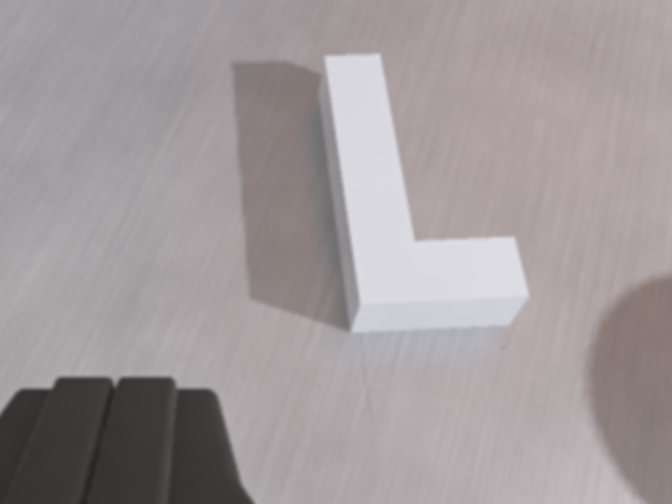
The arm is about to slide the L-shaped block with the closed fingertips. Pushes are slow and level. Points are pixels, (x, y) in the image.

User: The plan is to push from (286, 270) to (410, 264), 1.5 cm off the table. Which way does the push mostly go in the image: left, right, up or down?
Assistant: right

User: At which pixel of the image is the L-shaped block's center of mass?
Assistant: (389, 209)

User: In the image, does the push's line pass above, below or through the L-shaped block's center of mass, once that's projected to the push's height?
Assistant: Below it

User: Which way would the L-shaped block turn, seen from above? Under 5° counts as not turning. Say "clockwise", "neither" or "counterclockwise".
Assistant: counterclockwise
